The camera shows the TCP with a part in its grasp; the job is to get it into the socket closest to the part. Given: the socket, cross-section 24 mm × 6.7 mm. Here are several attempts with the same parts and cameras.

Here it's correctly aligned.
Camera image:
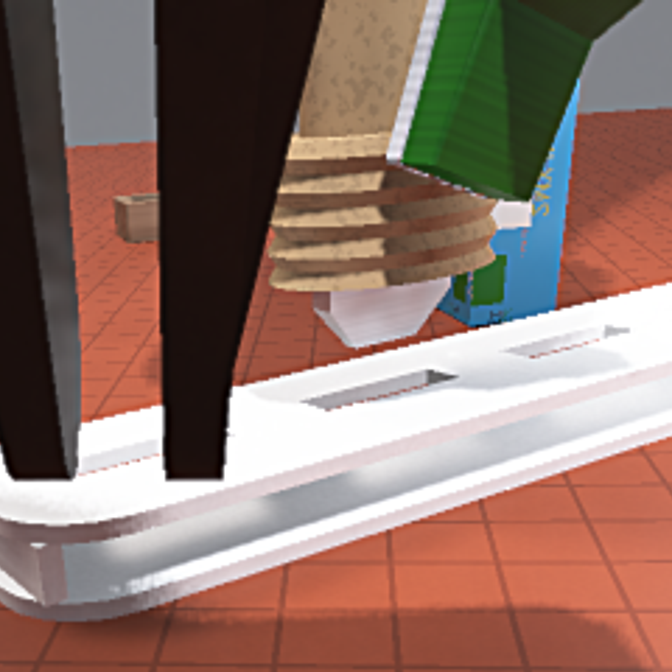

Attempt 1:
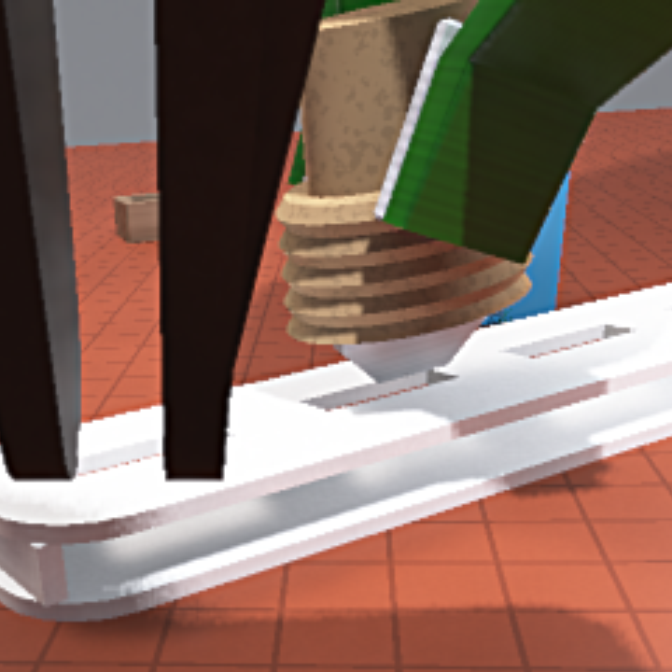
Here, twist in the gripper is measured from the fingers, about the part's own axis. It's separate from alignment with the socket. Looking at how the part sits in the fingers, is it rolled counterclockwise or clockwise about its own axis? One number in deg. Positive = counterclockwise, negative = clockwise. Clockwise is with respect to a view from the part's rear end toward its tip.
0
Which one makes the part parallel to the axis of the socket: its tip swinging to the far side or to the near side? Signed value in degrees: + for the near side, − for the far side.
7
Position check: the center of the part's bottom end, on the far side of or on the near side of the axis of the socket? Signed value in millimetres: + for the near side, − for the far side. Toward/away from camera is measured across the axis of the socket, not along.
-1
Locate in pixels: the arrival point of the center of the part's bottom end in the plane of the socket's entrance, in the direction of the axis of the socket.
(410, 386)
